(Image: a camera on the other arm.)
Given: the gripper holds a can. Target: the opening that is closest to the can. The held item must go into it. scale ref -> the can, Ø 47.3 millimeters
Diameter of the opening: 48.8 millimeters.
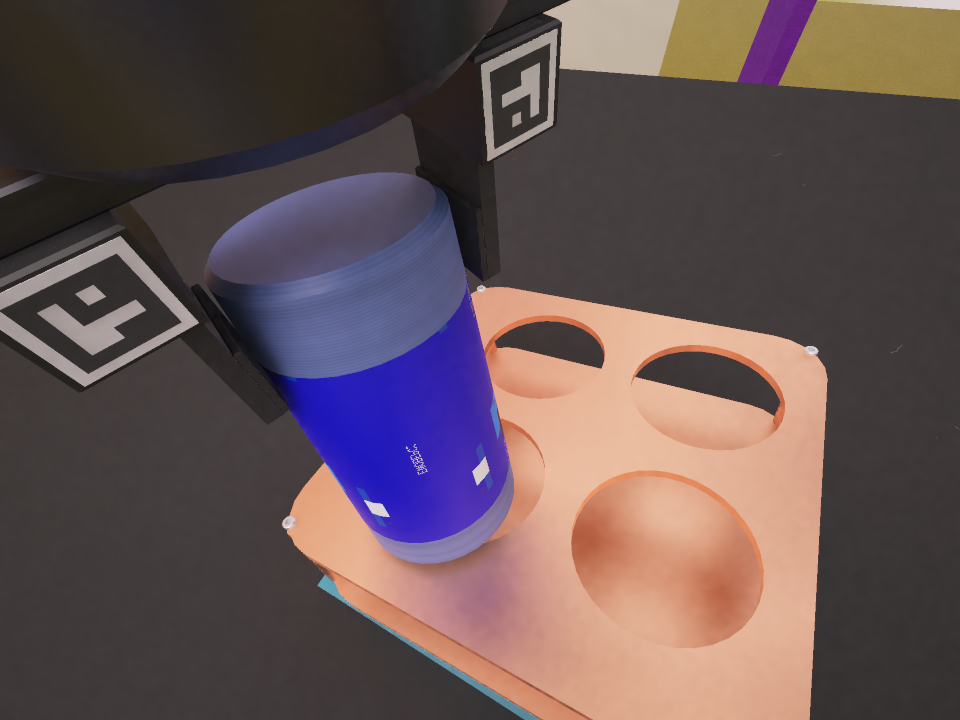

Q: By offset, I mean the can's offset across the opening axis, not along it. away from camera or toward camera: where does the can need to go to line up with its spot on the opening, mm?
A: away from camera, 4 mm

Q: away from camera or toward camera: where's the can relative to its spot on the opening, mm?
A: toward camera, 4 mm

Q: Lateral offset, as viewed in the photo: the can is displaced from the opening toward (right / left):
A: Left

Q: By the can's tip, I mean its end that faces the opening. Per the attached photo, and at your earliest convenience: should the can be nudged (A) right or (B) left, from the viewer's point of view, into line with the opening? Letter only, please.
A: A

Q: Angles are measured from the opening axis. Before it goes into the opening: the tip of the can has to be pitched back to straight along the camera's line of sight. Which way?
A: Away from the lens

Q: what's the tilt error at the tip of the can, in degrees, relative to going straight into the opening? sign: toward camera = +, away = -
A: +2°
